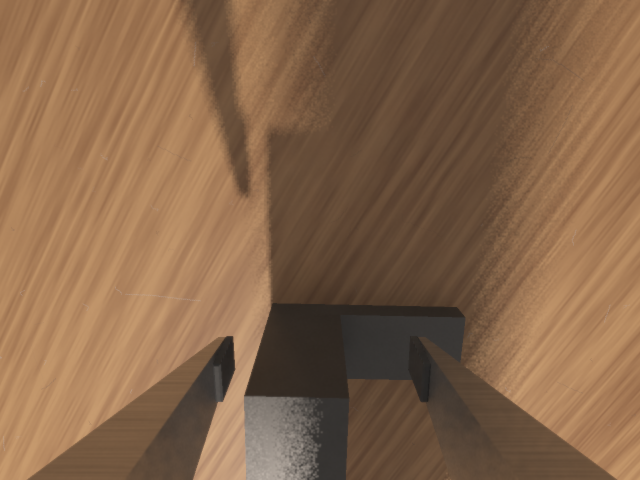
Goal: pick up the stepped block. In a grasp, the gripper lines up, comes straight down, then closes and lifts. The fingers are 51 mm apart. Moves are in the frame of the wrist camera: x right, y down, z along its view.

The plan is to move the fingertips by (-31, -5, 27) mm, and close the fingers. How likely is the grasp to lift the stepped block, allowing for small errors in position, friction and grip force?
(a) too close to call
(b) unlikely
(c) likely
b
